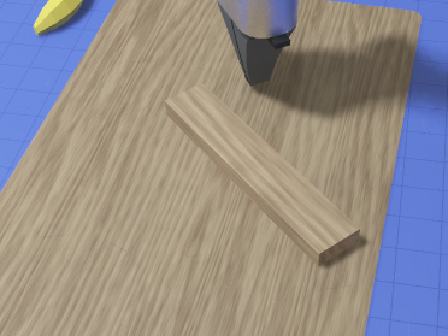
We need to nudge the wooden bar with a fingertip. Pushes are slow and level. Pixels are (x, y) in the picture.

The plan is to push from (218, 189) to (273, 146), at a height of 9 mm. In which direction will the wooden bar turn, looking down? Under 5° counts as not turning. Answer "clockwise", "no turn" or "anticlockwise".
clockwise
